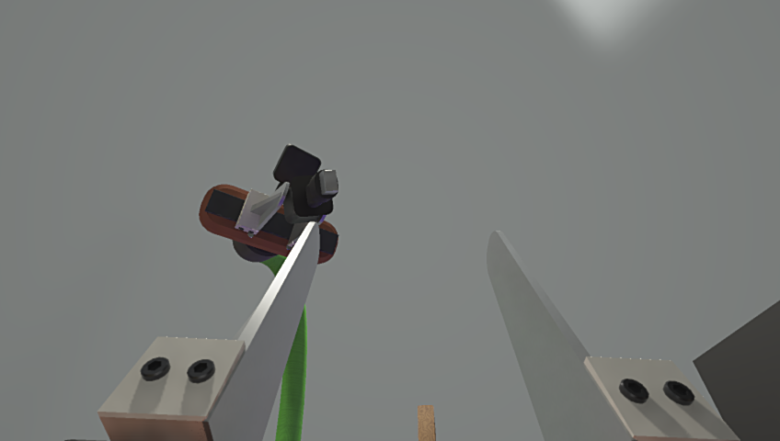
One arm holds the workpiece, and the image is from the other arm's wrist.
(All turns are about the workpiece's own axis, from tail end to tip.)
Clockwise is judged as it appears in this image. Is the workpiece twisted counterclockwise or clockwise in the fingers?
Counterclockwise
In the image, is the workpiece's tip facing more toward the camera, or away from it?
Toward
